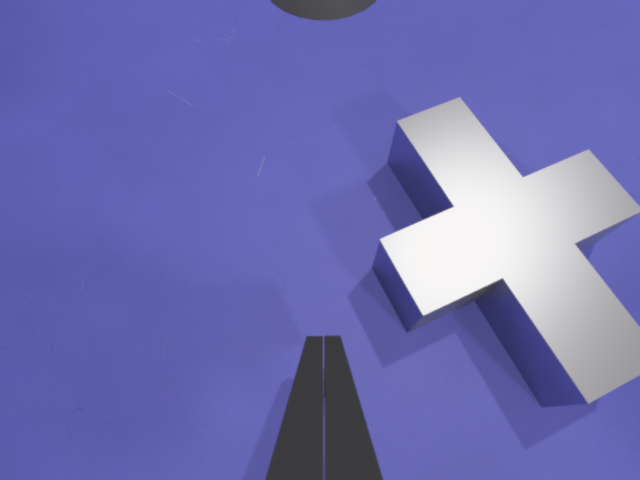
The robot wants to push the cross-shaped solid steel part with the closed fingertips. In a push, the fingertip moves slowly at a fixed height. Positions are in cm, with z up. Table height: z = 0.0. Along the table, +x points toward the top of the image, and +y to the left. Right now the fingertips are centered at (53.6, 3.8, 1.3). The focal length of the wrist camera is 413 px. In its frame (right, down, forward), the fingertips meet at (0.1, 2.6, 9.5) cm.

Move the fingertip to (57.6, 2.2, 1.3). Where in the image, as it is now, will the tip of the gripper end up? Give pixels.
(382, 202)

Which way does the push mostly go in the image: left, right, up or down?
up

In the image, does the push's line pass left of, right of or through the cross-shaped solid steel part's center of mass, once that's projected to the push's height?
Left of it

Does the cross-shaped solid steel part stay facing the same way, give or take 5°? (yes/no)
no

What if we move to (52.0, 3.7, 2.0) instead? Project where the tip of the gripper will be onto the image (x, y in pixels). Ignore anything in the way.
(328, 432)

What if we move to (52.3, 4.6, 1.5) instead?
(285, 415)

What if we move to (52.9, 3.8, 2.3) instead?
(323, 383)
